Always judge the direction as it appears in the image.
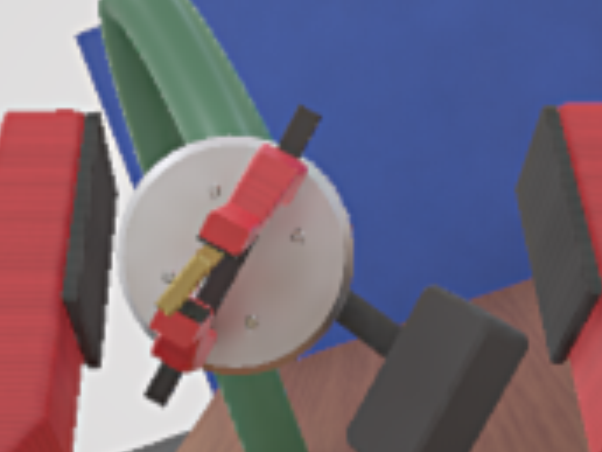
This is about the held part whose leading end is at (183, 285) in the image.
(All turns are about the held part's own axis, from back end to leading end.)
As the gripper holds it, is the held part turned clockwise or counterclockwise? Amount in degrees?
10.7 degrees clockwise
